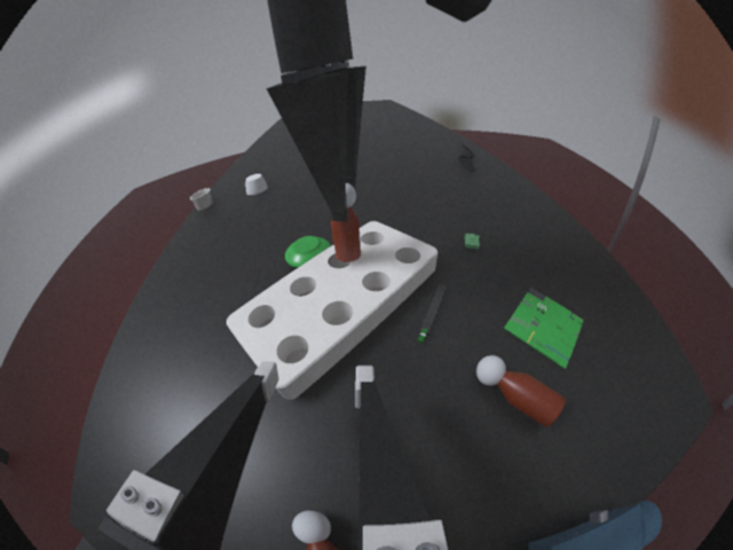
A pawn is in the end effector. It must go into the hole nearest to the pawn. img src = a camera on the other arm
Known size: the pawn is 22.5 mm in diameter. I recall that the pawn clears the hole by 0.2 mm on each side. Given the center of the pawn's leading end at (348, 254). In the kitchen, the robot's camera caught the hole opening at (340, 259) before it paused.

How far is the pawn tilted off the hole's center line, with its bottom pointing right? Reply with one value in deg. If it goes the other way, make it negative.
-2

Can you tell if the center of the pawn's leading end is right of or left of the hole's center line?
Right

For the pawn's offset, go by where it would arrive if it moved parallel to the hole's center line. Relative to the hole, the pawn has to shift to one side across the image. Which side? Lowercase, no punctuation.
left
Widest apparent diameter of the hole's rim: 26 px
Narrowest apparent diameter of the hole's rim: 16 px
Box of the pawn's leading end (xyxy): [336, 247, 360, 262]
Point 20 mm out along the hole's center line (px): (337, 241)
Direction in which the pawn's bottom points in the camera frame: [0.04, 0.75, 0.66]
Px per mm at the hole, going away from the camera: 0.7
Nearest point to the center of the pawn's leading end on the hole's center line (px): (339, 255)
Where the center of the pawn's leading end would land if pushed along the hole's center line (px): (348, 258)
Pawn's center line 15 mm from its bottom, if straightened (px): (346, 240)
